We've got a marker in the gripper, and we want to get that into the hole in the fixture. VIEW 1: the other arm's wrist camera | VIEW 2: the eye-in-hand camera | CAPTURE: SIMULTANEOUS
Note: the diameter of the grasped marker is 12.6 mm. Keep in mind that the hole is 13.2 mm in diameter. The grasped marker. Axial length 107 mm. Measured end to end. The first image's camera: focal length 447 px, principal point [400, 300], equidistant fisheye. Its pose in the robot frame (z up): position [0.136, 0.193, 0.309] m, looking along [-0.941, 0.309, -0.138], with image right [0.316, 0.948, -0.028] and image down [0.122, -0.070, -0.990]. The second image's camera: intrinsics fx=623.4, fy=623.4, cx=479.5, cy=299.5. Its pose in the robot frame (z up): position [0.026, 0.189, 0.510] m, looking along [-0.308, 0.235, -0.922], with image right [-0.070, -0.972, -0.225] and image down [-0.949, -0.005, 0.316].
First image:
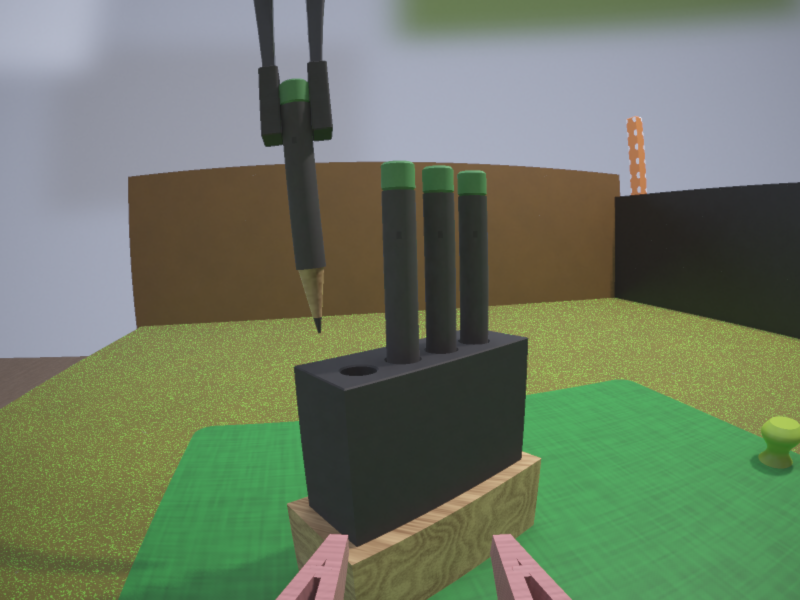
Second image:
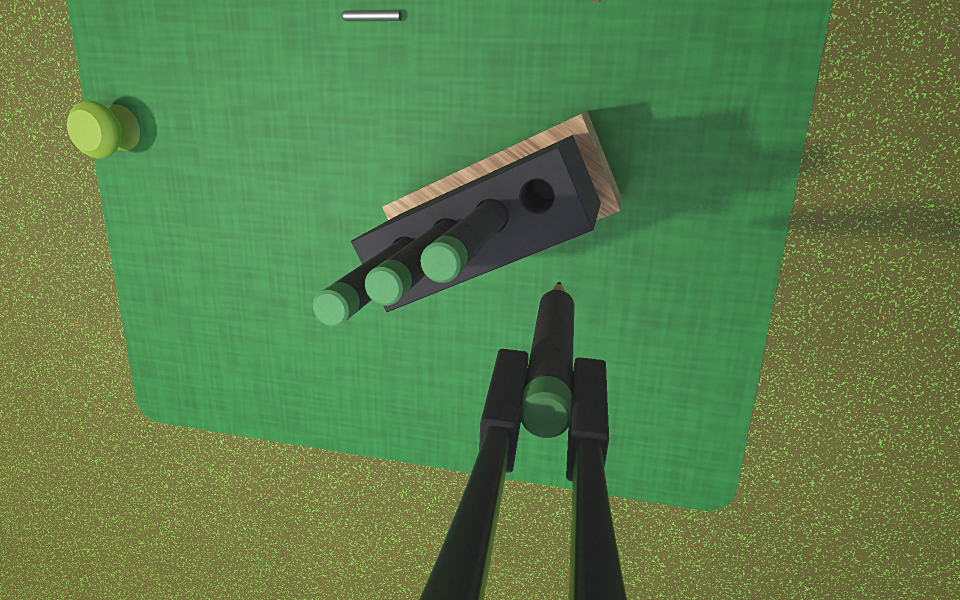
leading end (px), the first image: [319, 333]
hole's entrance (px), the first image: [358, 370]
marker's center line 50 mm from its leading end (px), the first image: [304, 214]
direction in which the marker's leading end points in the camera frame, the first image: [0.10, 0.98, 0.15]
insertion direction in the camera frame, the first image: [0.03, 0.99, 0.14]
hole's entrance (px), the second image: [537, 196]
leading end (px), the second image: [559, 283]
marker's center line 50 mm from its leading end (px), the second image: [554, 329]
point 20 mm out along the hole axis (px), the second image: [529, 205]
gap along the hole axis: 7.5 mm
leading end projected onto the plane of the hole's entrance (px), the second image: [561, 277]
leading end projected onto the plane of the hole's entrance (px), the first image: [320, 350]
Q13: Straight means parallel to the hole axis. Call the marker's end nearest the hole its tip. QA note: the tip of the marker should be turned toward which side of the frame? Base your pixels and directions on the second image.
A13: Right
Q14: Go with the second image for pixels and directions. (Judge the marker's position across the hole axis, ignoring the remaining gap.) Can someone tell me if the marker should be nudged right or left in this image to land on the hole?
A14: It should be nudged left.
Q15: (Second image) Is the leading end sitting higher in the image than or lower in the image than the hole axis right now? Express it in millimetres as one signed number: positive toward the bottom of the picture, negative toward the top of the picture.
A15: 33.2
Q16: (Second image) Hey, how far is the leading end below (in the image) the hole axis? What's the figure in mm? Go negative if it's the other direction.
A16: 33.2
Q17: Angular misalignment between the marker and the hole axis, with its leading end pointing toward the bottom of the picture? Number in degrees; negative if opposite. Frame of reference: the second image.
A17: -0.3
